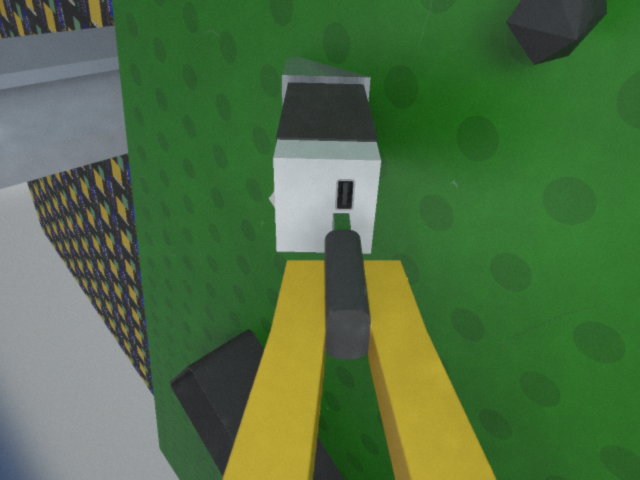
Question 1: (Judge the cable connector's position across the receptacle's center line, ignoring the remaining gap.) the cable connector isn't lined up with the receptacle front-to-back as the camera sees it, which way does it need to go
back, away from the camera
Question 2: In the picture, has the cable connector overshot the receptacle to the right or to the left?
It has overshot to the left.
